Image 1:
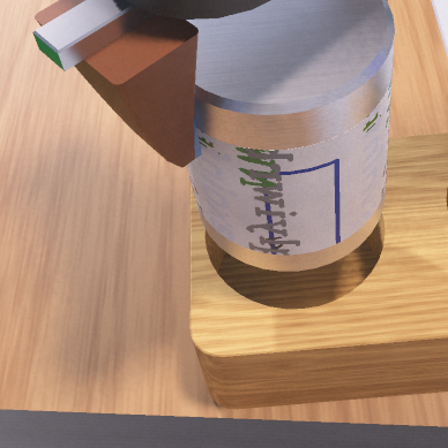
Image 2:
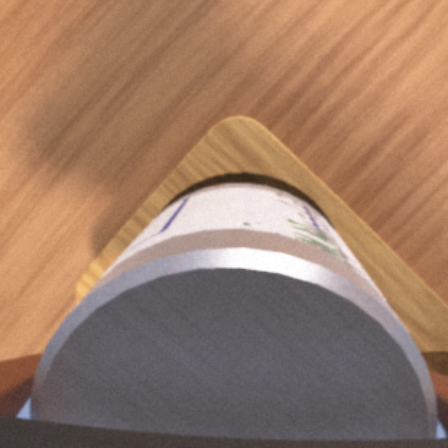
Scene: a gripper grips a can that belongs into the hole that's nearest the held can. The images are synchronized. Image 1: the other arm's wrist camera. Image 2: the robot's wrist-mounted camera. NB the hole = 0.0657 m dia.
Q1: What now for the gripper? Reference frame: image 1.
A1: It's lined up and straight, so guide it straight in.
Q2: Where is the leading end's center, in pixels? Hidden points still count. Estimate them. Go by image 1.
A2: (290, 192)
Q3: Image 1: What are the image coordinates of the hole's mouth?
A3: (294, 227)
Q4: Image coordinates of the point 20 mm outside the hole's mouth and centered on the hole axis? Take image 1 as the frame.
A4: (291, 195)
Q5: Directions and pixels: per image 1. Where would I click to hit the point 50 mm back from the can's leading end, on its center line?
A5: (281, 93)
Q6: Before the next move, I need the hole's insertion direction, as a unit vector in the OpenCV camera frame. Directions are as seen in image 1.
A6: [0.09, 0.67, 0.73]
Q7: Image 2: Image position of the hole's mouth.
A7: (242, 275)
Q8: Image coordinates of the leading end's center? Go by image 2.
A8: (239, 297)
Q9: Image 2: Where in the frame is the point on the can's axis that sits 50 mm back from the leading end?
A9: (235, 377)
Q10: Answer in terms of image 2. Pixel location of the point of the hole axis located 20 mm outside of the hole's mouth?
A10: (241, 295)
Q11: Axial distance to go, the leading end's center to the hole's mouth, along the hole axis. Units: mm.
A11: 22 mm
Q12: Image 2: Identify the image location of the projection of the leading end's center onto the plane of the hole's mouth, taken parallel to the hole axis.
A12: (241, 275)
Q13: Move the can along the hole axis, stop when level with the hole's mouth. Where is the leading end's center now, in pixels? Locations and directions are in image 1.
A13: (293, 228)
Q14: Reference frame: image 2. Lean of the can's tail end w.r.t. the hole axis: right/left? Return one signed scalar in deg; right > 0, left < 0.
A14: 0
